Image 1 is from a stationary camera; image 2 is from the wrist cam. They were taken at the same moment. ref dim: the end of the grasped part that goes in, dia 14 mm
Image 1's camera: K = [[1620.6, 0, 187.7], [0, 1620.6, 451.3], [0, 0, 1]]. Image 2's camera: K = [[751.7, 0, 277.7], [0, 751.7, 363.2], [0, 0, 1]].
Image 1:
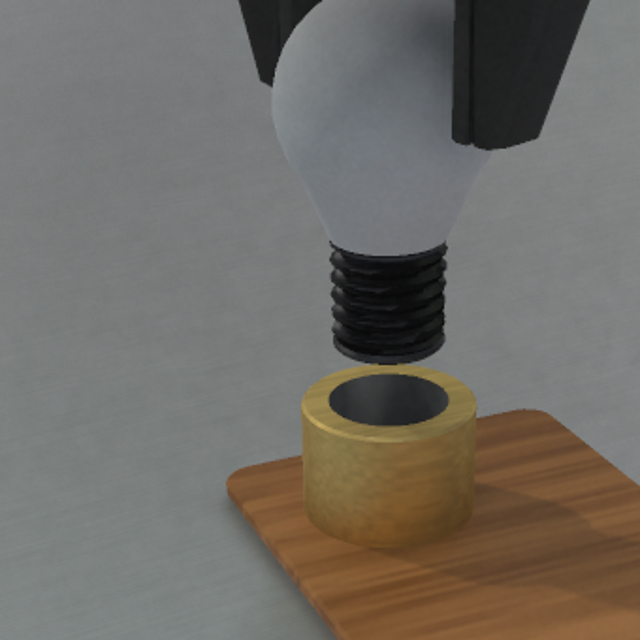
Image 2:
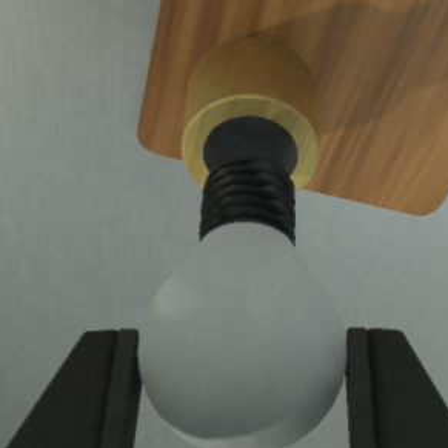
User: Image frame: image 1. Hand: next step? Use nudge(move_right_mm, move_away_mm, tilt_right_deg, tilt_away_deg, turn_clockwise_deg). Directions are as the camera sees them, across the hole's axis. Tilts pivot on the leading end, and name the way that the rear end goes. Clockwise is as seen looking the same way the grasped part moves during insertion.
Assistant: nudge(0.1, 0.0, 0, 0, 0)
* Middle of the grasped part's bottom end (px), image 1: (388,342)
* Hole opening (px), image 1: (388,399)
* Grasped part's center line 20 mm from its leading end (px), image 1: (388,185)
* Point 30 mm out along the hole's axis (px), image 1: (389,165)
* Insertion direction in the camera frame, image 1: [0.05, 0.88, 0.46]
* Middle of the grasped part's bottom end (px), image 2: (249,189)
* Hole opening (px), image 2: (250,156)
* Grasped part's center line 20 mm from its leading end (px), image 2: (245,291)
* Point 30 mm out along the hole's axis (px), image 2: (244,304)
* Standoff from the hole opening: 0.76 cm
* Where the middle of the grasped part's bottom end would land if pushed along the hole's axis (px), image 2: (250,156)
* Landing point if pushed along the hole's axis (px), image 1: (388,399)
